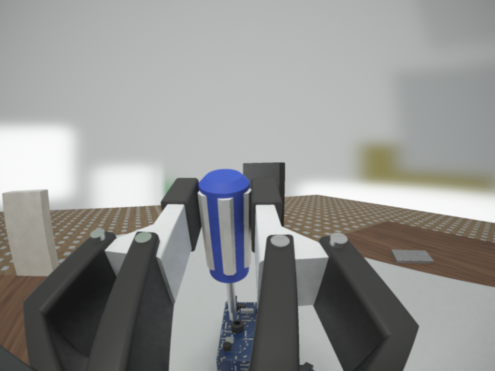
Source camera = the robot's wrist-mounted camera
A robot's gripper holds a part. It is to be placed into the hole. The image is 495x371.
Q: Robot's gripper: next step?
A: Swing the part's tail end 20 degrees further from the camera, pivoting on its lower end. Move the part 2.7 mm to the right and 9.1 mm further from the camera. Then guide it straight in.

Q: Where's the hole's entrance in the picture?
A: (237,323)

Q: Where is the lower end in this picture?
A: (233,318)

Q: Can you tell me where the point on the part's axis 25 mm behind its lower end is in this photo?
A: (231,296)

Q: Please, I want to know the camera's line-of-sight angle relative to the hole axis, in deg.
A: 51

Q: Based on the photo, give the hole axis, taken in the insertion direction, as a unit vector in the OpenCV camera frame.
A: [0.00, 1.00, 0.09]

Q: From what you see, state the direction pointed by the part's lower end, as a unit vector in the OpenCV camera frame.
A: [0.00, 0.90, 0.43]

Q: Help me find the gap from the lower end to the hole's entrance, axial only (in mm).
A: 11.8

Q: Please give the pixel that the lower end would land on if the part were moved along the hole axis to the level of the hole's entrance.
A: (233,331)

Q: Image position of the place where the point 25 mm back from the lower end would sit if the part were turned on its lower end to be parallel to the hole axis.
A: (232,286)
